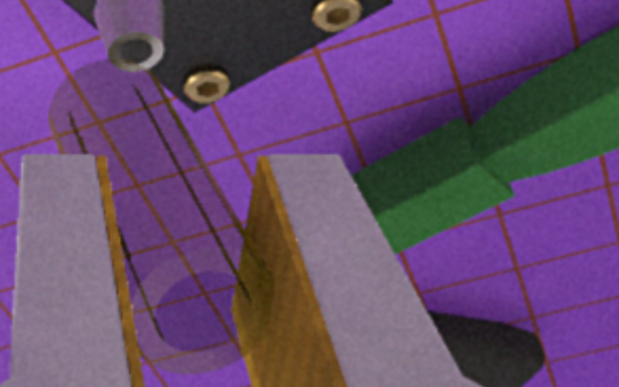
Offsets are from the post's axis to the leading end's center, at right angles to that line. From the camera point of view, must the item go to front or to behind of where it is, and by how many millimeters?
To front, 3 mm
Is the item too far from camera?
Yes
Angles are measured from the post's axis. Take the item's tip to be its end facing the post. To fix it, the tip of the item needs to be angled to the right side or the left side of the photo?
It needs to be angled to the right side.
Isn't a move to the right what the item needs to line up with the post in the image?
Yes
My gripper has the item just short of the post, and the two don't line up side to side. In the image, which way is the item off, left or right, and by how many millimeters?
Left, 4 mm
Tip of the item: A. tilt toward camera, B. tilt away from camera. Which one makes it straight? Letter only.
A
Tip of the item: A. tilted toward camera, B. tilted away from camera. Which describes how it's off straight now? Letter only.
B
